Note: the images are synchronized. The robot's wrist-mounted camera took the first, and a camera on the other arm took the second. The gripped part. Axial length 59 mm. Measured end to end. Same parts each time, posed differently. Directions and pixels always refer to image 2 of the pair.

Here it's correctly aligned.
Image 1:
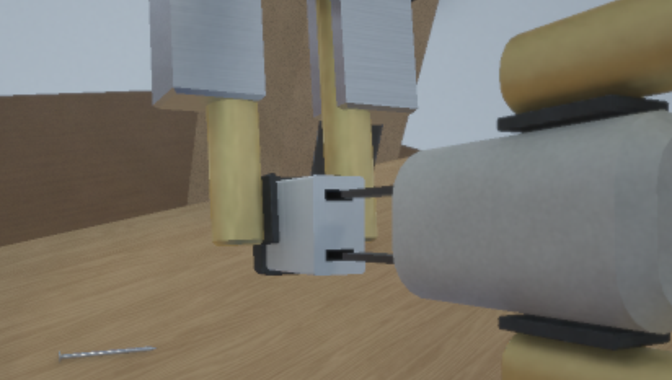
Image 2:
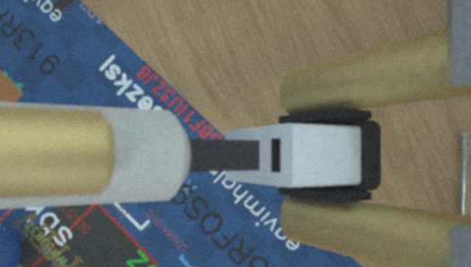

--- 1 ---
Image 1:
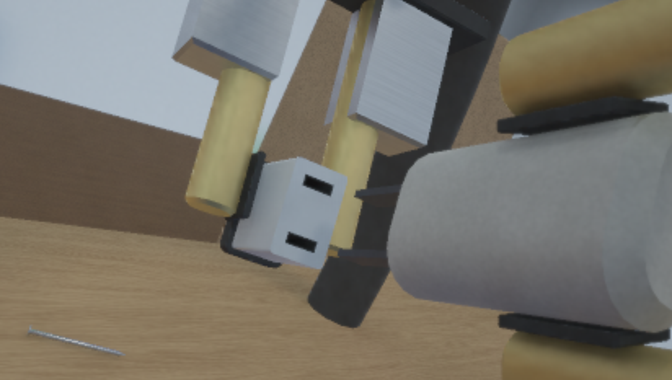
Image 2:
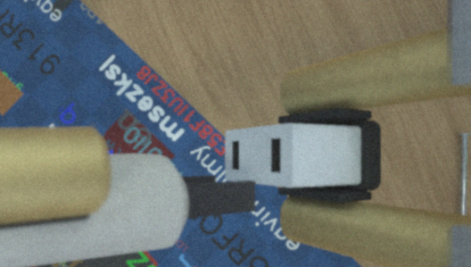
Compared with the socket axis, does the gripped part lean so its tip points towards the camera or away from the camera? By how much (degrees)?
Away, 2°
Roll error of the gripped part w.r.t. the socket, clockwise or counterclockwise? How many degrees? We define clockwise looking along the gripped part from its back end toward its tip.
Clockwise, 2°
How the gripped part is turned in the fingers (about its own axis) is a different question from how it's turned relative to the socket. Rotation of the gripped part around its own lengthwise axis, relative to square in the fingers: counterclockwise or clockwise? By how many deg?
Clockwise, 20°
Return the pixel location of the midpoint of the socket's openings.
(254, 155)
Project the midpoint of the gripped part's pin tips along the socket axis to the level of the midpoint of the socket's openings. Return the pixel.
(253, 190)

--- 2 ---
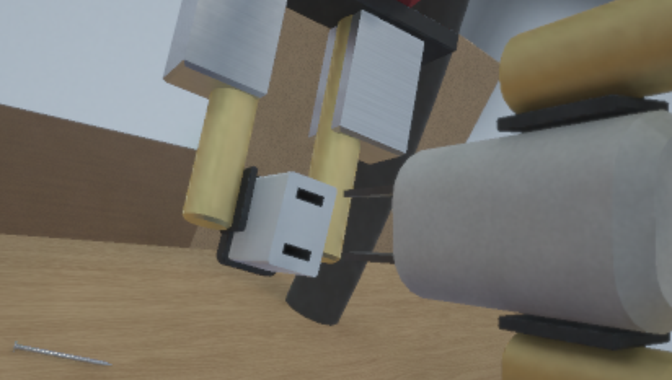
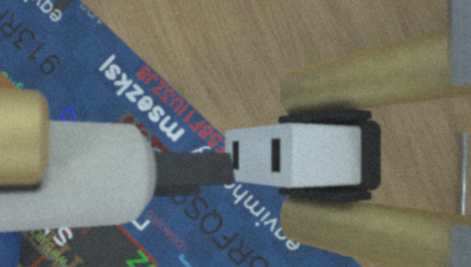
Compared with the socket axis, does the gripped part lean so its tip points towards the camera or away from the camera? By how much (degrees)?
0°
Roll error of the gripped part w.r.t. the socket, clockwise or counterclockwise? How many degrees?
Counterclockwise, 16°
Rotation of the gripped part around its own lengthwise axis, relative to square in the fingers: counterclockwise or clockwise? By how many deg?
0°
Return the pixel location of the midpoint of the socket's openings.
(254, 155)
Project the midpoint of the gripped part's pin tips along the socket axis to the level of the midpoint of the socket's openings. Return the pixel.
(257, 174)

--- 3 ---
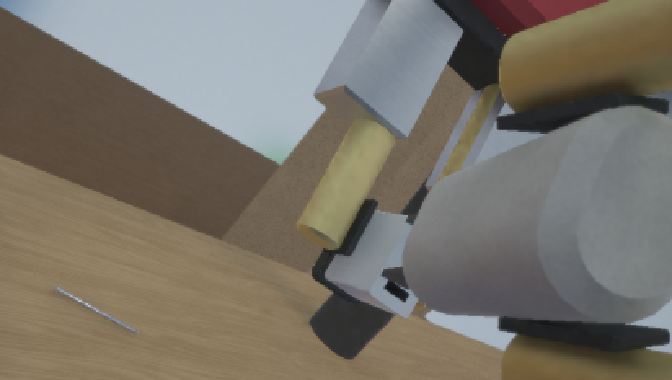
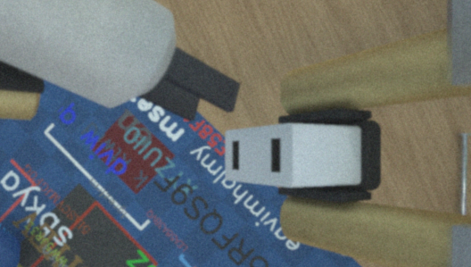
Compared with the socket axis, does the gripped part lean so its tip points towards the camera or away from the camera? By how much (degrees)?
Away, 3°
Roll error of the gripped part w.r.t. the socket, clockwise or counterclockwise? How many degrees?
Counterclockwise, 3°
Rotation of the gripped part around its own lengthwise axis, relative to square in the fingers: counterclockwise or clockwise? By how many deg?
Clockwise, 28°
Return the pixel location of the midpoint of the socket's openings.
(254, 155)
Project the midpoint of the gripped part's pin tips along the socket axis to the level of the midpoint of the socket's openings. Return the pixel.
(252, 106)

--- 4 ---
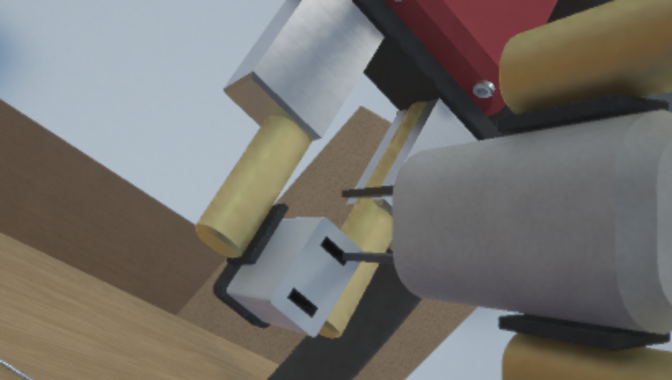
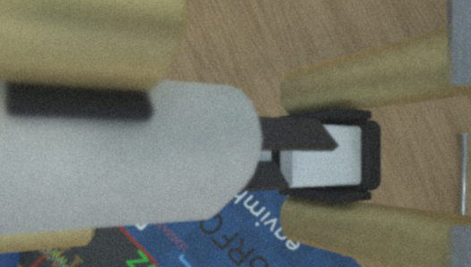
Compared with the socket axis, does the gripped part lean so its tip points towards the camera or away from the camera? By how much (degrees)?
0°
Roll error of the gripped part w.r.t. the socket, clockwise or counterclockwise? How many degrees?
Counterclockwise, 38°
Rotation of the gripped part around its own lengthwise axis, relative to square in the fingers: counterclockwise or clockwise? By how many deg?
0°
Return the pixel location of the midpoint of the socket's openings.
(254, 155)
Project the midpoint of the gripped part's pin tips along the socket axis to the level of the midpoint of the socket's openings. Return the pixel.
(304, 156)
